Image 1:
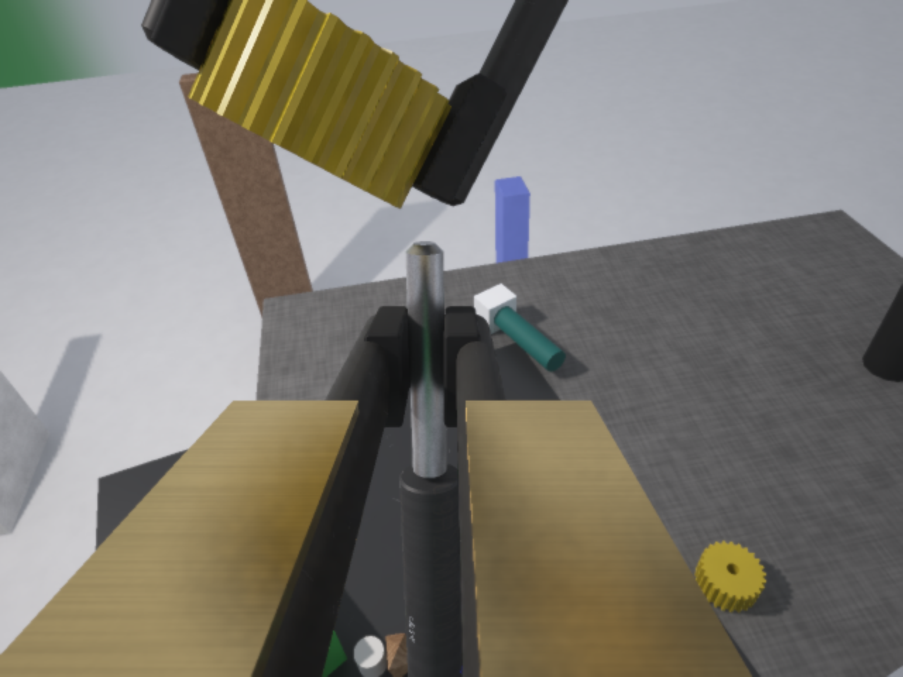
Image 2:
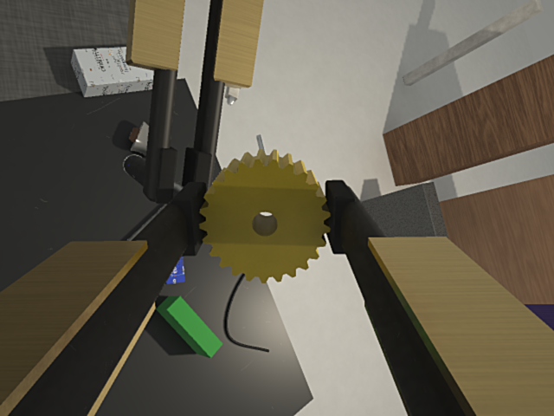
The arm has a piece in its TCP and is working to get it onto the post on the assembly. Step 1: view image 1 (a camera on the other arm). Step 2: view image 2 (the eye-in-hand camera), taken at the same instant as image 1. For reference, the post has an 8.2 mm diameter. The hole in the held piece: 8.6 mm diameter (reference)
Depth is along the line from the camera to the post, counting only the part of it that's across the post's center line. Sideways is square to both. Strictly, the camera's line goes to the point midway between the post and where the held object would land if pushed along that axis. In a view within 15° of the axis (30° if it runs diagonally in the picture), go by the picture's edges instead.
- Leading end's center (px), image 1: [300, 156]
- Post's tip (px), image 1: [424, 243]
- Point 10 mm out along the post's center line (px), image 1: [423, 195]
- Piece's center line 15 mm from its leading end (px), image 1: [333, 85]
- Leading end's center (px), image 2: [266, 205]
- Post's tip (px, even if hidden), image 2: [192, 203]
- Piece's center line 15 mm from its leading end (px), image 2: [265, 217]
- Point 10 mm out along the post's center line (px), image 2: [200, 208]
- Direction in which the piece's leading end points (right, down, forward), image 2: [0.01, -0.30, 0.96]
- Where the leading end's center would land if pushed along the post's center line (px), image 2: [247, 196]
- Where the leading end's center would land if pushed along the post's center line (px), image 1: [308, 247]
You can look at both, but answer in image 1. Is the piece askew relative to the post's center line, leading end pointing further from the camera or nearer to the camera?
Nearer
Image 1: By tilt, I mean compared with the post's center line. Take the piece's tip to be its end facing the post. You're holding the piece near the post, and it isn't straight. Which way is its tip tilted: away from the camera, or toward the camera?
toward
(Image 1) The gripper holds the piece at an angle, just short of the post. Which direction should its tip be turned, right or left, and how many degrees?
Right, 29 degrees
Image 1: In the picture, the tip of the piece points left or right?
left
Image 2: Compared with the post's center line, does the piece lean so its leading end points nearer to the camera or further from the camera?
Further
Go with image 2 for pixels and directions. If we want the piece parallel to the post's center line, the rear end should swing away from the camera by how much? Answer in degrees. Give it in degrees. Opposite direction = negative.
+24
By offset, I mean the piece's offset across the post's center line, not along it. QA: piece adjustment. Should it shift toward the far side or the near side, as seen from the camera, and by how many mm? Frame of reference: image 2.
Near side, 20.4 mm
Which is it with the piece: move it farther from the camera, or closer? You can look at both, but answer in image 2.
Move it closer to the camera, 20.4 mm.
